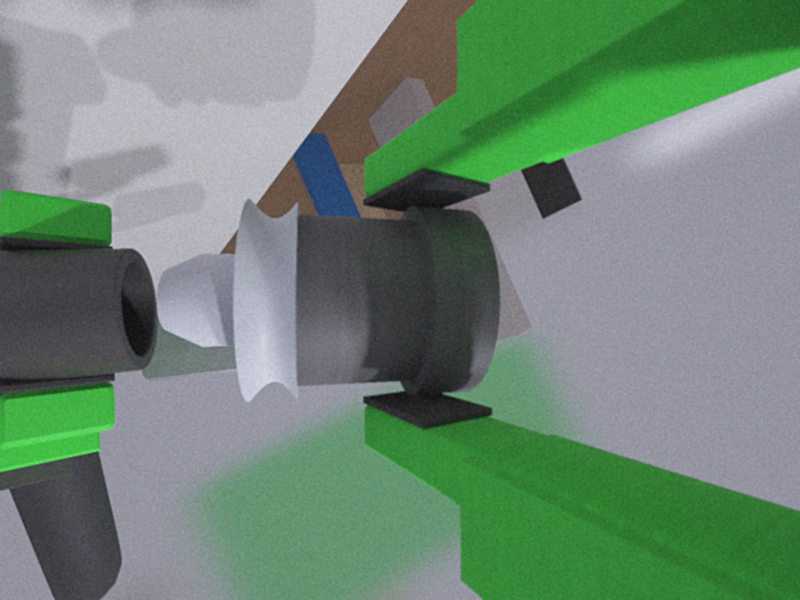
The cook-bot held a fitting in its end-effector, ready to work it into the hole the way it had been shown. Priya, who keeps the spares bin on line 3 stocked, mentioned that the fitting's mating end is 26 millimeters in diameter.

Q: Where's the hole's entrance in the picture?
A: (140, 309)

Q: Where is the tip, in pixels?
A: (168, 299)

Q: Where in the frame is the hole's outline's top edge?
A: (136, 262)

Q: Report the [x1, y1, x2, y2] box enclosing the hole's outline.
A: [121, 262, 154, 355]

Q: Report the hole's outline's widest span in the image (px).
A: 94 px

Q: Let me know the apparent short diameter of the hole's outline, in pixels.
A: 32 px

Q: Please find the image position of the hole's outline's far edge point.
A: (154, 307)

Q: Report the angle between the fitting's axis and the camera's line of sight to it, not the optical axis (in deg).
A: 72 degrees

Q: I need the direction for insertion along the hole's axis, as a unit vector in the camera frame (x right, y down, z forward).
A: [-0.95, 0.07, -0.31]

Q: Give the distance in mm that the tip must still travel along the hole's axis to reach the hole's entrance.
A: 8.8 mm

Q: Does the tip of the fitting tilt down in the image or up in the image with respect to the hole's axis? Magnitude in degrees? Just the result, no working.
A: Up, 4 degrees

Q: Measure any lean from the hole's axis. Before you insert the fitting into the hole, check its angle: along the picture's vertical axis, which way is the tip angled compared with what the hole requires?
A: Up

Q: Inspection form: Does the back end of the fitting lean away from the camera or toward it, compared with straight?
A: The back end leans 5° toward the camera.

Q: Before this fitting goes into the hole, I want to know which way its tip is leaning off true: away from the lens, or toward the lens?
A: Away from the lens

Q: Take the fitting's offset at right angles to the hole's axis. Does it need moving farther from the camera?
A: Yes.

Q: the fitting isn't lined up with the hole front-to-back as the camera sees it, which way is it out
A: forward, toward the camera
